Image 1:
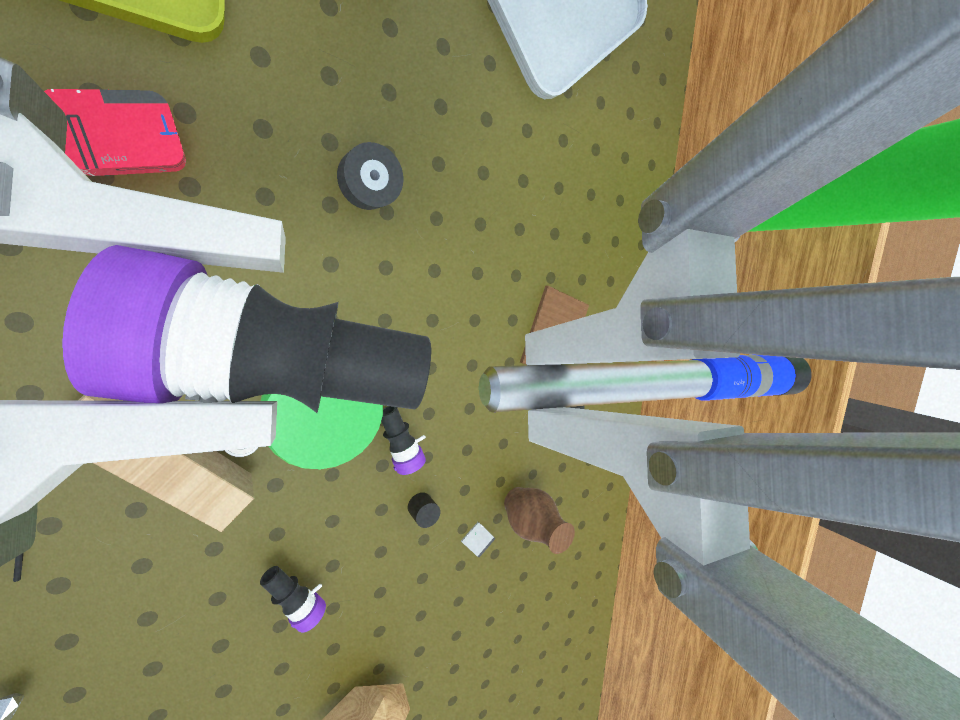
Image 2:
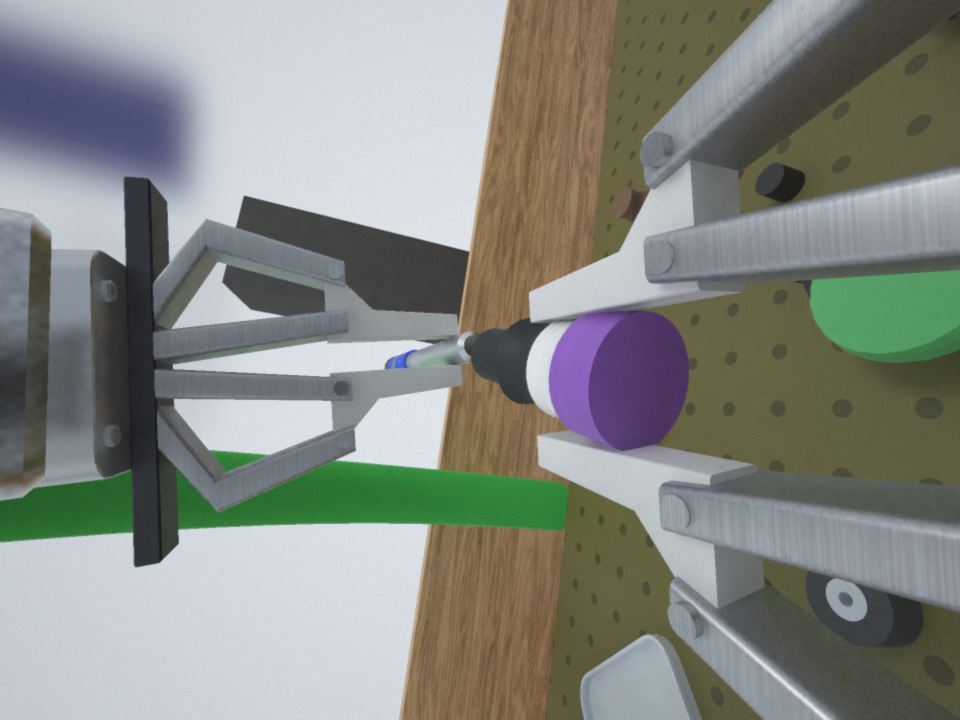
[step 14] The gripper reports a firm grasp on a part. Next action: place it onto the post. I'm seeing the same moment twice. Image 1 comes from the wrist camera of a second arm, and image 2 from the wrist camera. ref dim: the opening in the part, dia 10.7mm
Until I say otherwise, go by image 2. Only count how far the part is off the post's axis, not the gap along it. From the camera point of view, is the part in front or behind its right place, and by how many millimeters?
In front, 1.1 mm
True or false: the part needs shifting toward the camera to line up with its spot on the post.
False
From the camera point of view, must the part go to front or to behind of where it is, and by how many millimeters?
To behind, 1.1 mm
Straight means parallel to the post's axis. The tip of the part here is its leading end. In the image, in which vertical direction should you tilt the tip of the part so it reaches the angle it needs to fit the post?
Down
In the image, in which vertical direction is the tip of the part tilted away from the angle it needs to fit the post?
Up
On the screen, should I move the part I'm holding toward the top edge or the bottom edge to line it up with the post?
top
